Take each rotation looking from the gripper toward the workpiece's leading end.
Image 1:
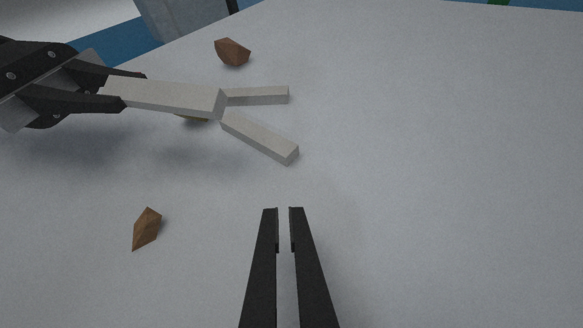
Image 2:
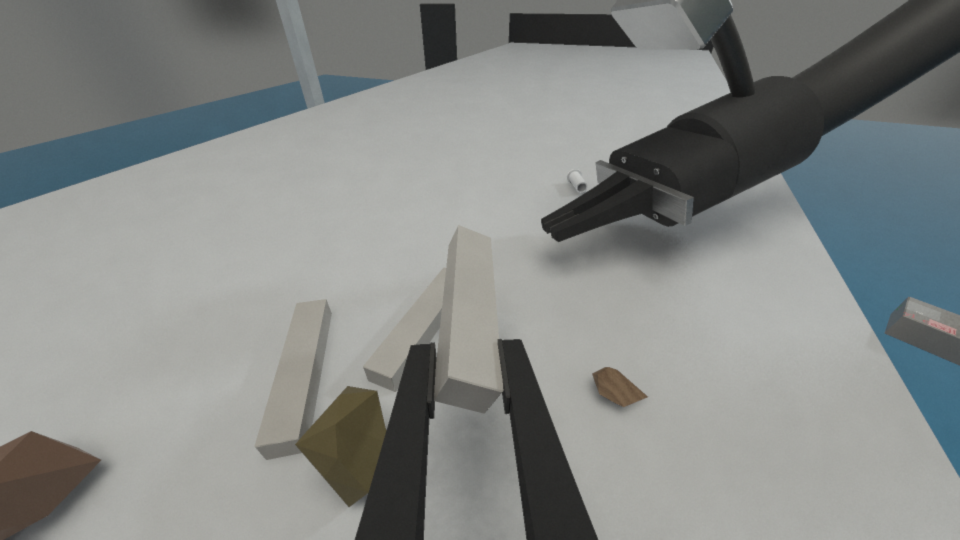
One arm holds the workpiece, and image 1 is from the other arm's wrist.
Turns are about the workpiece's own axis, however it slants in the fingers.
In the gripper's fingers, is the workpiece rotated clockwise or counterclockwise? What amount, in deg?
25.3° clockwise
